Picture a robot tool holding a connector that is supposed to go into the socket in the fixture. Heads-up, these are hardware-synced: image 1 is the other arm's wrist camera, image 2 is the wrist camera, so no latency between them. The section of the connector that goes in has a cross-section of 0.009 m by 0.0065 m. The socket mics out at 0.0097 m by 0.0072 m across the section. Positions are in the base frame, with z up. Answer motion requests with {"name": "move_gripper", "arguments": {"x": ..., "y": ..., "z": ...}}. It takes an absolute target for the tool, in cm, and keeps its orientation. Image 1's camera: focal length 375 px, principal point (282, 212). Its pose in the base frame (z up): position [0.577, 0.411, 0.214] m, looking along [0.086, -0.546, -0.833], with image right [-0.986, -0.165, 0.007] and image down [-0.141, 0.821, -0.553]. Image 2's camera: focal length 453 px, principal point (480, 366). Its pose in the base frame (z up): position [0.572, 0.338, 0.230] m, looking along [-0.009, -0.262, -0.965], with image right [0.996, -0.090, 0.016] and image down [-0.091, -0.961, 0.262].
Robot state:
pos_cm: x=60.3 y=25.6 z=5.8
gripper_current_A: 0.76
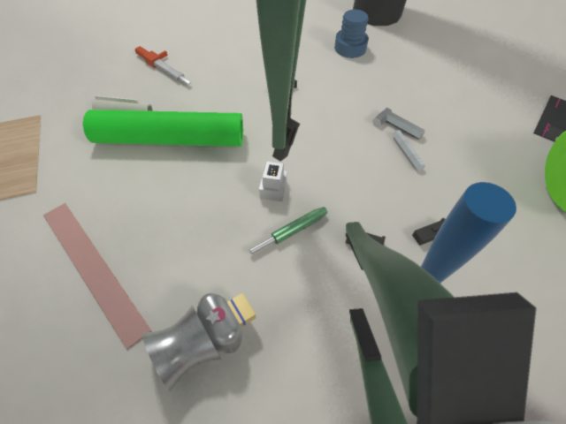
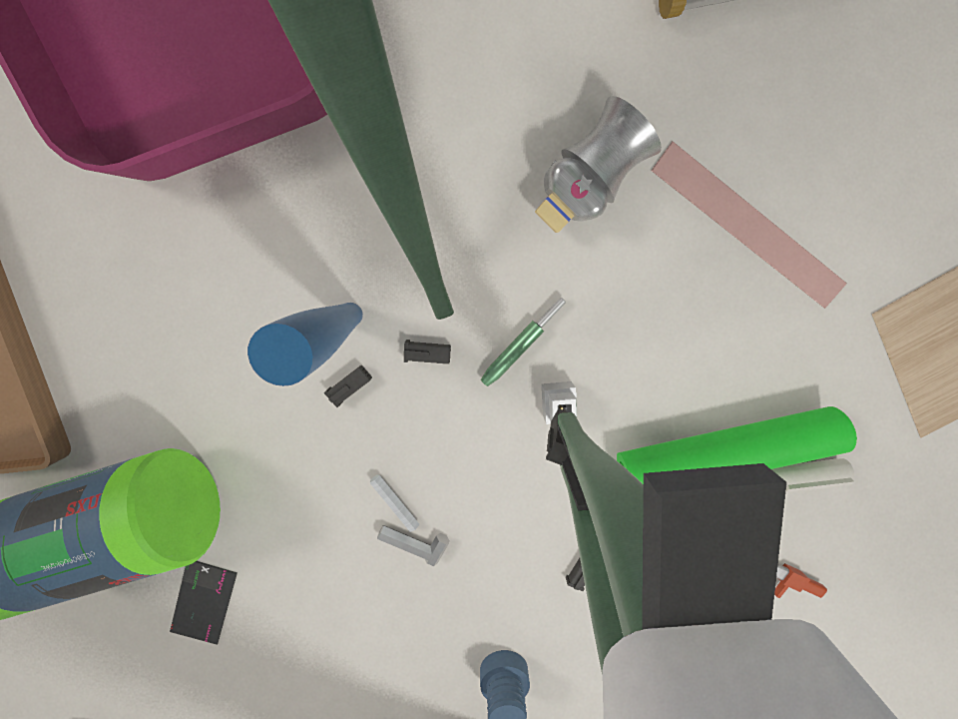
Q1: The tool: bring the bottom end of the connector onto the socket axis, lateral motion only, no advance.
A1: {"name": "move_gripper", "arguments": {"x": 60.9, "y": 24.9, "z": 5.8}}

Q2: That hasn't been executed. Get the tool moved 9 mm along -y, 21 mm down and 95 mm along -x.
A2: {"name": "move_gripper", "arguments": {"x": 50.8, "y": 24.7, "z": 3.7}}

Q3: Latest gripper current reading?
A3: 0.76 A
